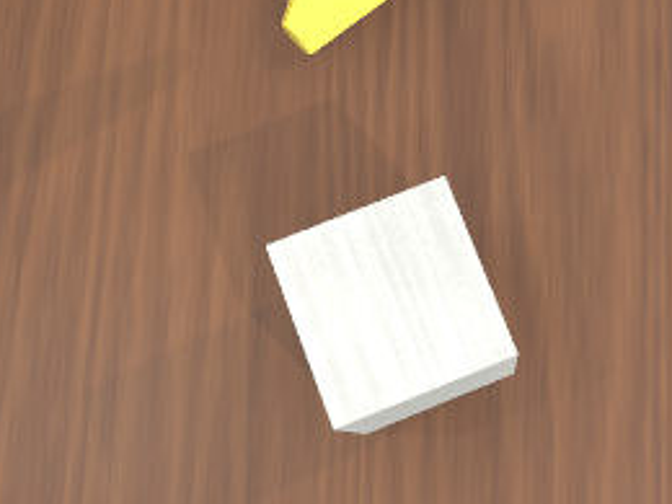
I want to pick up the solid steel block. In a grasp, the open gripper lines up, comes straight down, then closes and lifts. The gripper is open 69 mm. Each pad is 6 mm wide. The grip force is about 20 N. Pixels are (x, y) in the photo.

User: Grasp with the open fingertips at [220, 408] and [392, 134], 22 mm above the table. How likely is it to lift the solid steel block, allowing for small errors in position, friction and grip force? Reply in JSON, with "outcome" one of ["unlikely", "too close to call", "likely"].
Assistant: {"outcome": "unlikely"}
